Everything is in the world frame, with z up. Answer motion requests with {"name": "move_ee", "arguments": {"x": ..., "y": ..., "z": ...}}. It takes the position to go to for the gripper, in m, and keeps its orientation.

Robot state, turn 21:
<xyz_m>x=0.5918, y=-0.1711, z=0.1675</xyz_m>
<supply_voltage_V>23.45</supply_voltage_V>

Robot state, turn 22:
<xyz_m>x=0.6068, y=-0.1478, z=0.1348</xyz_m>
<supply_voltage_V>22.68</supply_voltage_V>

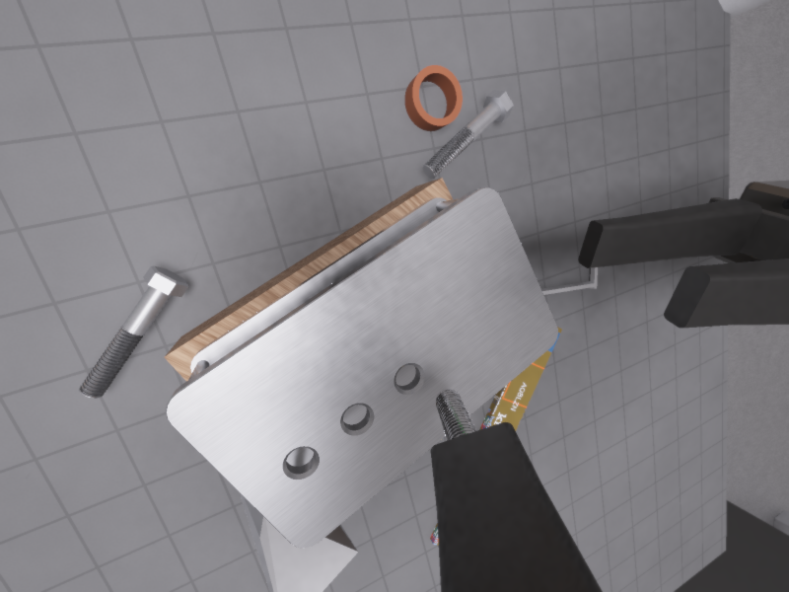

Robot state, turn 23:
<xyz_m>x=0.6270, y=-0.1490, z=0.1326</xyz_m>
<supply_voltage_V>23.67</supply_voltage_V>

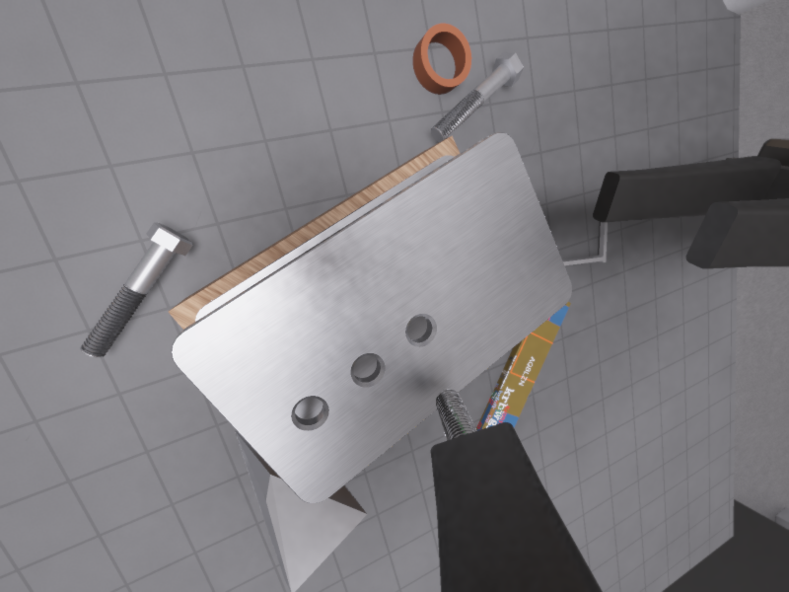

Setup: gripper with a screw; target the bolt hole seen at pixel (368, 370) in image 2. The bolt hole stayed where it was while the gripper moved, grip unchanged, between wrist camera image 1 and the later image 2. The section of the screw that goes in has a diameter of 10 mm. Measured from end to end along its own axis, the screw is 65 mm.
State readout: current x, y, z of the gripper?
x=0.6270, y=-0.1490, z=0.1326
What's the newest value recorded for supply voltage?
23.67 V
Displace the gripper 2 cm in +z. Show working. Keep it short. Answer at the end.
Now at x=0.6270, y=-0.1490, z=0.1326
Move by x=0.0000, y=0.0000, z=0.0200
x: 0.6270 + 0.0000 = 0.6270
y: -0.1490 + 0.0000 = -0.1490
z: 0.1326 + 0.0200 = 0.1526
Answer: {"name": "move_ee", "arguments": {"x": 0.6270, "y": -0.1490, "z": 0.1526}}
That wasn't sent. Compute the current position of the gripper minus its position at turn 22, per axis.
x=0.0202, y=-0.0012, z=-0.0022
